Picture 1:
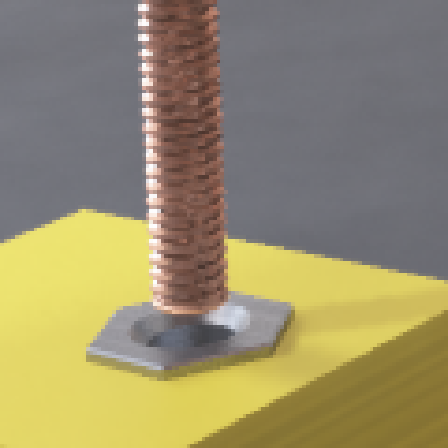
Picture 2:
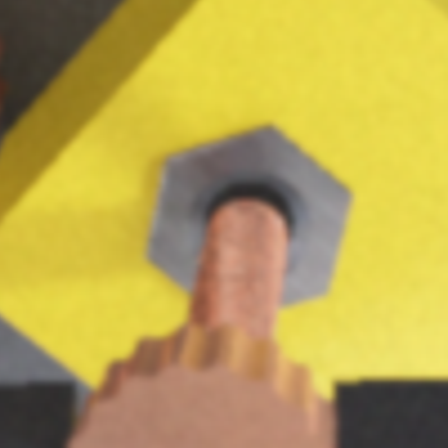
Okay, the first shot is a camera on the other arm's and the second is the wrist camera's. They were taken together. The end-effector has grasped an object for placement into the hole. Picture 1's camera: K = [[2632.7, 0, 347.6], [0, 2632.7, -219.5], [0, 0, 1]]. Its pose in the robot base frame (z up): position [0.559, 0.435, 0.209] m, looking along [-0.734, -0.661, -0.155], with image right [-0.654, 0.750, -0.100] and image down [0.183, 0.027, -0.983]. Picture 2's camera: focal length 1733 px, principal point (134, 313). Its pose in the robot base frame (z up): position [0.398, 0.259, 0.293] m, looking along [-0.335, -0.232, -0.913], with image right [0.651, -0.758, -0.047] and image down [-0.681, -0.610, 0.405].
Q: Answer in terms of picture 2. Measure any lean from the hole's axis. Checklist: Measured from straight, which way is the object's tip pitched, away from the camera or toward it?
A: The tip is pitched 2° away from the camera.
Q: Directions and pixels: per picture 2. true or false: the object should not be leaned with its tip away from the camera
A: true
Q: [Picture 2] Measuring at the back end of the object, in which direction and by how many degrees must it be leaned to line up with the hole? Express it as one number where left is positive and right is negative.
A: -4°
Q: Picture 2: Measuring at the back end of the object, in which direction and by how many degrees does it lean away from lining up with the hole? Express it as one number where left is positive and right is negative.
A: +4°
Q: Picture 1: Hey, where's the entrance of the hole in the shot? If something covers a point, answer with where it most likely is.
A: (190, 325)
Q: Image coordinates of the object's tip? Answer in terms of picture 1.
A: (190, 301)
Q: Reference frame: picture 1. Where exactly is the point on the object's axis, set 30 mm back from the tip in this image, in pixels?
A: (180, 70)
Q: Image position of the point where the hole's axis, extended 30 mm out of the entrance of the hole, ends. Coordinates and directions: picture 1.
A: (163, 93)
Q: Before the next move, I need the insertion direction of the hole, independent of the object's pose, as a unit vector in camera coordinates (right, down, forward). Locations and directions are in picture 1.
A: [0.10, 0.98, 0.15]
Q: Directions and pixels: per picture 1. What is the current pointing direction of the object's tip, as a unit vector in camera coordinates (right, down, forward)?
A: [0.03, 0.98, 0.19]
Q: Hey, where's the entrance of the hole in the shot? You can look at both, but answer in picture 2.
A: (249, 229)
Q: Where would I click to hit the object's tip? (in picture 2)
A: (246, 238)
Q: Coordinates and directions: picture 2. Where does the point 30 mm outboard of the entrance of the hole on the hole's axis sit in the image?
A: (252, 329)
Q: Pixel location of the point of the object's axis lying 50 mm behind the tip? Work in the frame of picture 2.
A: (214, 412)
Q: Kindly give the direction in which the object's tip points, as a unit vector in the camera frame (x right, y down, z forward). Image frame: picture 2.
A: [0.12, -0.37, 0.92]
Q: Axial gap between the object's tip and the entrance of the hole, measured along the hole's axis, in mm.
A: 3.1 mm
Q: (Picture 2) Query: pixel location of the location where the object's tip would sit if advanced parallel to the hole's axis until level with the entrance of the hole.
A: (246, 229)
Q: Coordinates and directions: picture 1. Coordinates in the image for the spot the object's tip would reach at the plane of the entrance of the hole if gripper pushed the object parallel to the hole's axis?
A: (193, 325)
